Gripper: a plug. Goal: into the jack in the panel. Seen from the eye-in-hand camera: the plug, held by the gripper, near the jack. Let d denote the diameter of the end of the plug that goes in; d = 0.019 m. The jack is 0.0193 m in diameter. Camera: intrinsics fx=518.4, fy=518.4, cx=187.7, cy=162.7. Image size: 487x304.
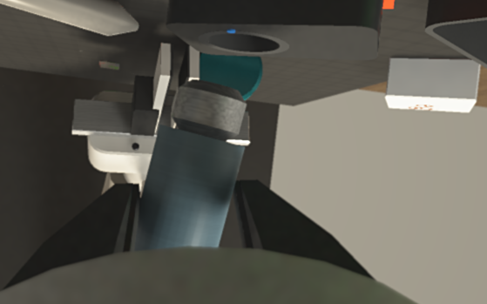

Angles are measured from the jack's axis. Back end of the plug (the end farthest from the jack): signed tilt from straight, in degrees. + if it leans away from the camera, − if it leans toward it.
3°

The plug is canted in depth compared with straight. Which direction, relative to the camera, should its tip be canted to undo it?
Away from the camera

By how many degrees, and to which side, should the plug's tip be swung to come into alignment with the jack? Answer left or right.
8 degrees, left

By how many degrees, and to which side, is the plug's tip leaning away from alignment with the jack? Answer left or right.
8 degrees, right

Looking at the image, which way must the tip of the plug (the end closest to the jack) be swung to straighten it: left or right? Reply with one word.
left

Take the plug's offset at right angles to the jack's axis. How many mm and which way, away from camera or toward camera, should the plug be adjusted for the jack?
3 mm toward the camera.

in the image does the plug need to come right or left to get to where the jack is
right

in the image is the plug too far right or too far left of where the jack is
too far left
